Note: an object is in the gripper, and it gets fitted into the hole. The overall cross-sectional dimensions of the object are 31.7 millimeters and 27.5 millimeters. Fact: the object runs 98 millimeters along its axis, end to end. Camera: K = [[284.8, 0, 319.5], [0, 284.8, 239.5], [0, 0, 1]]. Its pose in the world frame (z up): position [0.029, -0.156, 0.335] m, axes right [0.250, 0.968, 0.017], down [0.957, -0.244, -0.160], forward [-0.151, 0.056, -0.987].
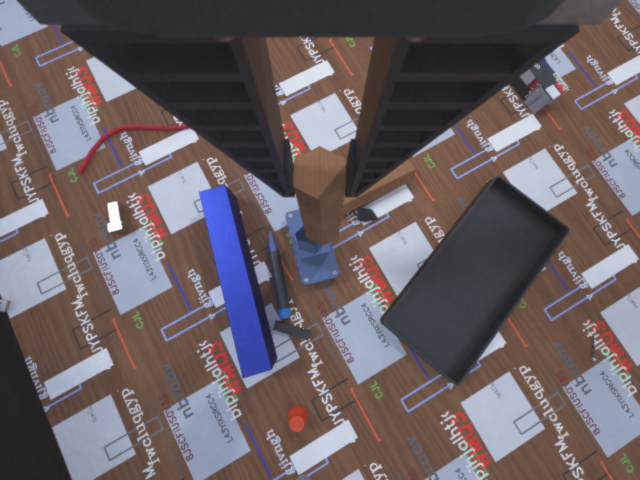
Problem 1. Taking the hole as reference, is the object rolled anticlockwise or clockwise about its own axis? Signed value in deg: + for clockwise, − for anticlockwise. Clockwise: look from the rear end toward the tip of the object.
14

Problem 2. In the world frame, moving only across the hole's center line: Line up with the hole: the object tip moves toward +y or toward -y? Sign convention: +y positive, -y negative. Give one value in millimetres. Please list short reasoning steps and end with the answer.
Move to the right ≈ -10.3 mm, along [0.25, 0.97, 0.00]
Move toward the bottom of the picture ≈ 2.5 mm, along [0.97, -0.25, 0.00]
y: -10.3 × 0.97 + 2.5 × -0.25 = -10.6 mm
Answer: -10.6

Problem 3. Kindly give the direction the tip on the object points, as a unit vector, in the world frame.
[0.11, 0.01, -0.99]

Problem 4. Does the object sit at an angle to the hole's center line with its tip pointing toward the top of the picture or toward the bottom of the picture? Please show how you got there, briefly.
Tip at (322, 228)
50 mm back along its center line: (321, 206)
If it were straight, that would be at (324, 213)
The difference has a component of 7.4 px toward the top of the picture
At about 1.41 px/mm, that's 7.4 / 1.41 = 5.2 mm
Its rear end leans asin(5.2 / 50) = 6° that way, so its tip points toward the bottom of the picture
Answer: down

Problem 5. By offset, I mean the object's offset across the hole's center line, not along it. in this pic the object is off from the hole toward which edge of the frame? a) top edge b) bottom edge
a

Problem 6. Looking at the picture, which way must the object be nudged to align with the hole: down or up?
Down

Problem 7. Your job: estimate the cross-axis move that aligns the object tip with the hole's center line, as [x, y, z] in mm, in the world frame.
[-0.2, -10.6, 0.0]

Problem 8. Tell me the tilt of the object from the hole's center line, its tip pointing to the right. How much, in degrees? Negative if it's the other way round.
2

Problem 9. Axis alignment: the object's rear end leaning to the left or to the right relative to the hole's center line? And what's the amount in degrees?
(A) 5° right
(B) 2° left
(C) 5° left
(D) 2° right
B
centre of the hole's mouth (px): (311, 237)
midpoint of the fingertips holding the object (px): (319, 185)
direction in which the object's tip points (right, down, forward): [0.02, 0.26, 0.96]
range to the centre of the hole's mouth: 27.8 cm

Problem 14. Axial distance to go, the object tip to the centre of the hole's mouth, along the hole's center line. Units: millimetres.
Unclear from nearly end-on: roughly 29 to 58 mm. A side view would help.
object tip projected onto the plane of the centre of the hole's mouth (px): (321, 235)
